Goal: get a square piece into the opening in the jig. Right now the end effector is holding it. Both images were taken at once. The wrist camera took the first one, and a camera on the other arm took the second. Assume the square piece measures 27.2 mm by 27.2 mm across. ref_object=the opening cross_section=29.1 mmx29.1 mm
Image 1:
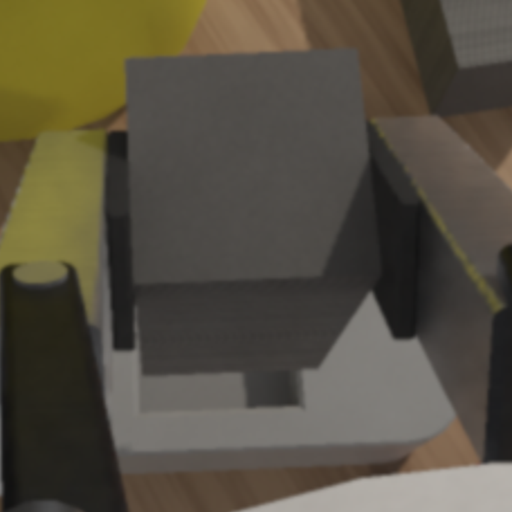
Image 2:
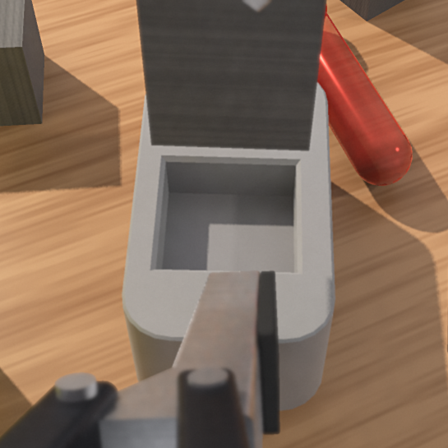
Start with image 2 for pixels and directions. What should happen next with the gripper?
Shift the square piece 1 mm left. Then guide it straight in.
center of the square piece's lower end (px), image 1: [224, 287]
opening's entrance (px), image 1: [214, 329]
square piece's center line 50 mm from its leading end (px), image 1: [244, 185]
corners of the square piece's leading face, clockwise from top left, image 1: [135, 209], [303, 201], [318, 369], [142, 376]
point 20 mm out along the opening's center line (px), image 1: [219, 304]
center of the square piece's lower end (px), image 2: [232, 91]
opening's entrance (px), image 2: [229, 212]
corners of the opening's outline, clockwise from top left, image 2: [165, 158], [296, 162], [297, 270], [155, 266]
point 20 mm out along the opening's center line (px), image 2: [228, 148]
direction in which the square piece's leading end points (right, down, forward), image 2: [-0.06, 0.54, 0.84]
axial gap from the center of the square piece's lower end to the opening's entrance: 35 mm
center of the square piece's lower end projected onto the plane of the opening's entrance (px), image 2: [233, 212]
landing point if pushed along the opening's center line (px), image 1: [215, 334]
